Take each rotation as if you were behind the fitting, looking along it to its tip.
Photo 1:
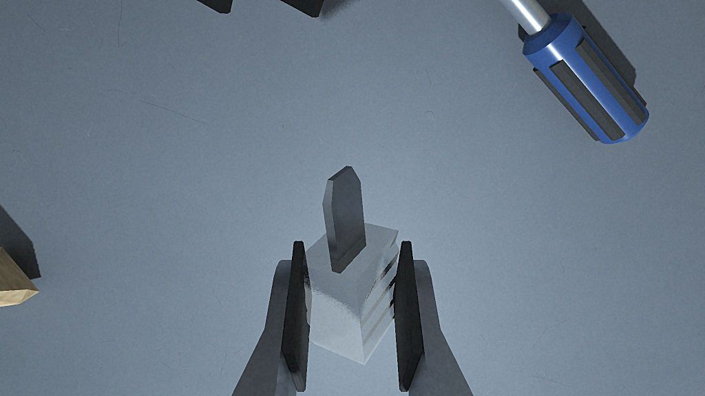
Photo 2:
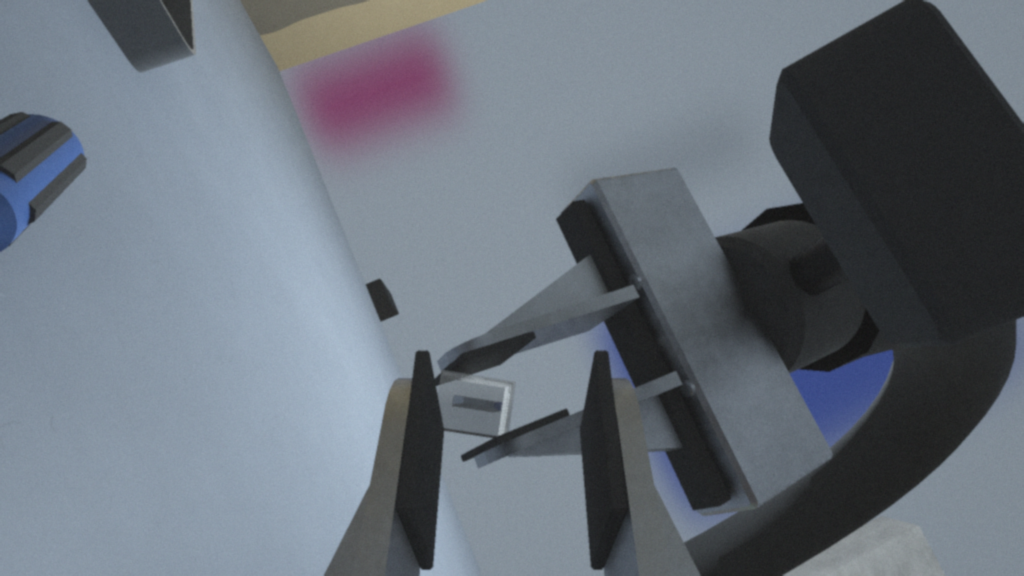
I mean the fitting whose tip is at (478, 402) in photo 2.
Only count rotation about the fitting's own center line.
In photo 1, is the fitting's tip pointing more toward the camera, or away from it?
toward

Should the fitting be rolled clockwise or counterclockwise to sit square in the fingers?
clockwise

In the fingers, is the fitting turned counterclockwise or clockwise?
counterclockwise
